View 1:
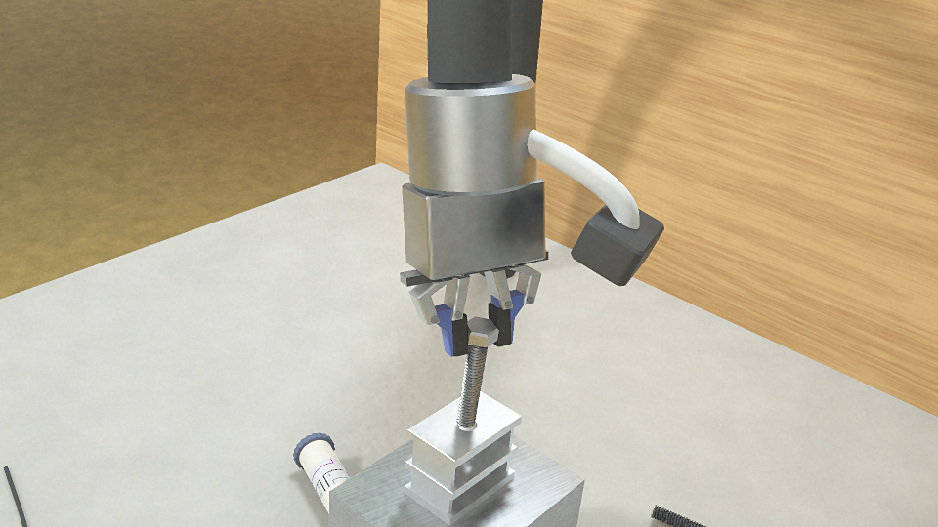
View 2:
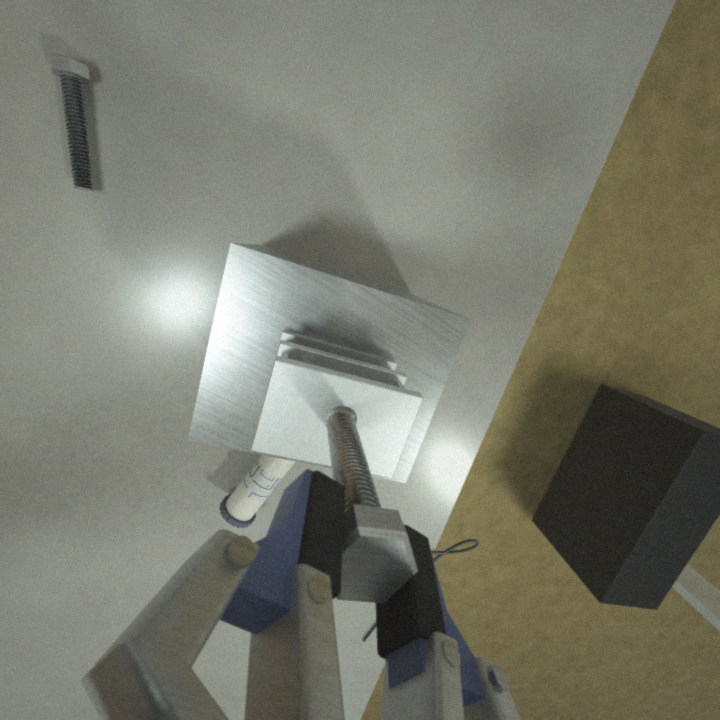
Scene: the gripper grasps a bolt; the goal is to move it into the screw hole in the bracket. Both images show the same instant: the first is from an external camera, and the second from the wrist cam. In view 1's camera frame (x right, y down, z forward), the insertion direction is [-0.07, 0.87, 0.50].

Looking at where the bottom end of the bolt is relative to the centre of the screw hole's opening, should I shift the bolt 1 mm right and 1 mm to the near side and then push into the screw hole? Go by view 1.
No. Swing the bolt's rear end 3.0° left, pivoting on its tip. Then make that move, and push it straight in.
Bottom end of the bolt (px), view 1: (465, 422)
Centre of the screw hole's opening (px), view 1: (467, 424)
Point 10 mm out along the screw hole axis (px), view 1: (468, 412)
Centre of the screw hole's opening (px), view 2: (341, 419)
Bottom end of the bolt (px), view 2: (340, 423)
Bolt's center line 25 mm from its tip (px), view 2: (347, 453)
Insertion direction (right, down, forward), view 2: [-0.14, -0.30, 0.94]
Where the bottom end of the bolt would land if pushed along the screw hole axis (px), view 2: (340, 423)
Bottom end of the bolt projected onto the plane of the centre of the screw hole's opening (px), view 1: (465, 423)
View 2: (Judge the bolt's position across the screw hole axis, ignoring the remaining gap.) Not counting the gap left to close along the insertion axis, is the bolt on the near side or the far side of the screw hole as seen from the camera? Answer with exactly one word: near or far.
far
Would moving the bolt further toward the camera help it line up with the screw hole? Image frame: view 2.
Yes
